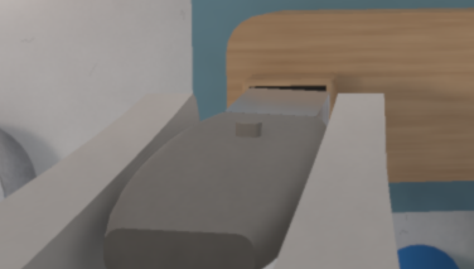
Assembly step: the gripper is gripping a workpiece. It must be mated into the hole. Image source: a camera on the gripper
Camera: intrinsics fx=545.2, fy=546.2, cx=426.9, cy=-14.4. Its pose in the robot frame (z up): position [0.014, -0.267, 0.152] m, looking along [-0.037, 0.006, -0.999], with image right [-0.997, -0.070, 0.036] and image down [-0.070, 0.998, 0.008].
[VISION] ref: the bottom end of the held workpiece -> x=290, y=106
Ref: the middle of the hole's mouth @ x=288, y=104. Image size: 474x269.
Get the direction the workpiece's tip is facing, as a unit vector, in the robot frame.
[-0.03, -0.11, -0.99]
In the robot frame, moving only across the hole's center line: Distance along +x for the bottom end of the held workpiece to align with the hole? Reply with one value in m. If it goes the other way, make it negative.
0.003
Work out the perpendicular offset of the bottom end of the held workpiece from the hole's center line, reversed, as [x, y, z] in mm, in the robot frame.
[3.0, 2.8, 0.0]
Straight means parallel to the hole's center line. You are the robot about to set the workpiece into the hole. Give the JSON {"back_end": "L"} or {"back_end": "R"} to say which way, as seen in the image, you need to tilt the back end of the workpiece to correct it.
{"back_end": "R"}
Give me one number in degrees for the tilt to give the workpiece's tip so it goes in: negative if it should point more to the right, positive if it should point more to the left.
+2°
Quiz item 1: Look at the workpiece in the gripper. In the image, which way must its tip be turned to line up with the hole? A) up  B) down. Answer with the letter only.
B
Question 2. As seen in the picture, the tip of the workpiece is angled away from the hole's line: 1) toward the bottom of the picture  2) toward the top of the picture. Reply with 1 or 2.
2
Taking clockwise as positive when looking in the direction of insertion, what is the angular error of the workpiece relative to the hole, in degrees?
3°
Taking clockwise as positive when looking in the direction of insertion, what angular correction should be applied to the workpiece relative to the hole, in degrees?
-3°
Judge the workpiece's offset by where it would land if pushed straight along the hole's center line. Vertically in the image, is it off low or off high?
High
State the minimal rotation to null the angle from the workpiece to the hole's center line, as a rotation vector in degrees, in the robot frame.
[6, -2, 0]
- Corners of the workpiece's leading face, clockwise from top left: x=252, y=87, x=328, y=91, x=327, y=124, x=251, y=120
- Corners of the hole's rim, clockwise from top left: x=251, y=88, x=324, y=87, x=324, y=120, x=251, y=121
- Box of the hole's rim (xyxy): [251, 87, 324, 121]
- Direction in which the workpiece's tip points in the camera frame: [0.00, -0.12, 0.99]
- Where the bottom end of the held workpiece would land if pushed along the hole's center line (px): x=304, y=91
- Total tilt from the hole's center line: 7°
